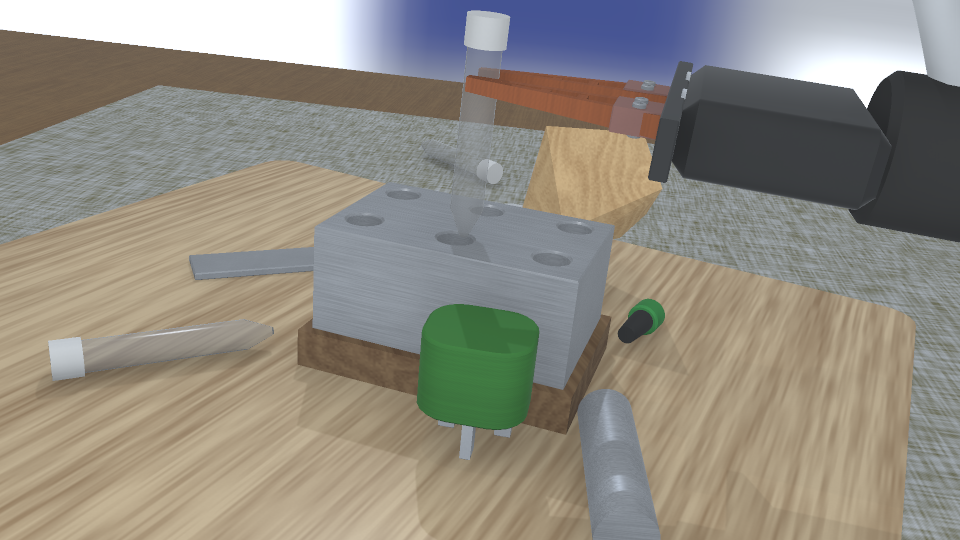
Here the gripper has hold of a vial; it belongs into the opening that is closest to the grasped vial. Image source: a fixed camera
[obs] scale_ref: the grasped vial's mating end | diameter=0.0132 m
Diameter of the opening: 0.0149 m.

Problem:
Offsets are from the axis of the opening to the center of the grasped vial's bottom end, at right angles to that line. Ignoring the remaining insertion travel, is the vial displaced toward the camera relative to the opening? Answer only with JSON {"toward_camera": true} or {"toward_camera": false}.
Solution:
{"toward_camera": false}
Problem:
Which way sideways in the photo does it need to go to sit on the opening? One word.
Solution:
left
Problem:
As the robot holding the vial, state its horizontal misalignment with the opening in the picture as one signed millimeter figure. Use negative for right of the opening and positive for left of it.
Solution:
-3.2 mm
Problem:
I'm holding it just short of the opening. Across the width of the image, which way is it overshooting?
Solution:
To the right.
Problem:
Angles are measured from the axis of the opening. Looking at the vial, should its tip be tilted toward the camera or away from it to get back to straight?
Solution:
toward
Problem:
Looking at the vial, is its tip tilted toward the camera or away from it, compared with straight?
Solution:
away
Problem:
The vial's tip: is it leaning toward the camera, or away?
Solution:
away
